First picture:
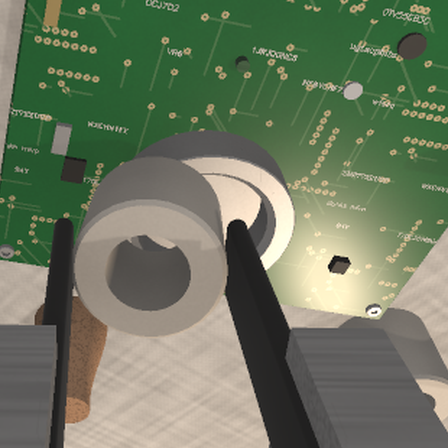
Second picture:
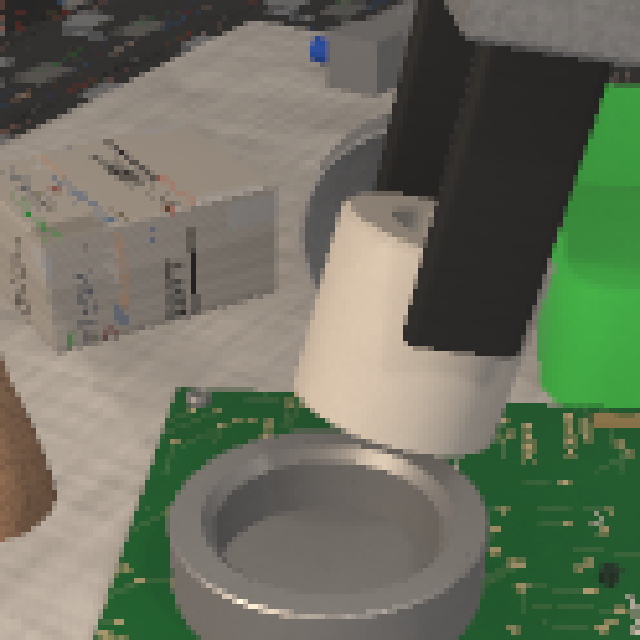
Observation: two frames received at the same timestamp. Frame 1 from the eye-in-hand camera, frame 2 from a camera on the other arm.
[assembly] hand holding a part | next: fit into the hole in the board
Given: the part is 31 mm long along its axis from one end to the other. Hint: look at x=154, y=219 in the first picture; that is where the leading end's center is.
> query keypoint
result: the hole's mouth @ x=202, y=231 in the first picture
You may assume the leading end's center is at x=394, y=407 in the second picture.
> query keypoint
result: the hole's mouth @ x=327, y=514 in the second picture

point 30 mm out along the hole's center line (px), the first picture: x=217, y=309
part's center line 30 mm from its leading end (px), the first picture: x=147, y=272
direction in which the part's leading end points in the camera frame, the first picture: [0.15, -0.39, 0.91]
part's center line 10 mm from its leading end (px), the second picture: x=411, y=352
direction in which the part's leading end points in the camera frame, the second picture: [-0.23, 0.81, 0.53]
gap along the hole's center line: 10.1 mm
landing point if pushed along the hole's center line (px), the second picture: x=391, y=458
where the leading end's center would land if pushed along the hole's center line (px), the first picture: x=151, y=196
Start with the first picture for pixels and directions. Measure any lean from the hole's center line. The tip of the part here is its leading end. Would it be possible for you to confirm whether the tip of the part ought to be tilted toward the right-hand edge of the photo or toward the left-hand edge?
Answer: It ought to be tilted toward the left-hand edge.
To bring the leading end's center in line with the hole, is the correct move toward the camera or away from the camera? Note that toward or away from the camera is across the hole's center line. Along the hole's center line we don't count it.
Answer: away
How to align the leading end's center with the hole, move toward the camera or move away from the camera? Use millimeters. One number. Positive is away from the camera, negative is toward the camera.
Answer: 15.7
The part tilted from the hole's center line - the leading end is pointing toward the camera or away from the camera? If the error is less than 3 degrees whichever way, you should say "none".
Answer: away
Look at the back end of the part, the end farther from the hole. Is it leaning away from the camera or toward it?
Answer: Toward it
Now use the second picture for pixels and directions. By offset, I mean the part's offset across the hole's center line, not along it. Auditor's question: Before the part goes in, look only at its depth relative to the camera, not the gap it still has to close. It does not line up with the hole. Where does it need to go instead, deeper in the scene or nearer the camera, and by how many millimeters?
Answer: Nearer the camera, 17.1 mm
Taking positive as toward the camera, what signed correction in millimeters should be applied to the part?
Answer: +17.1 mm
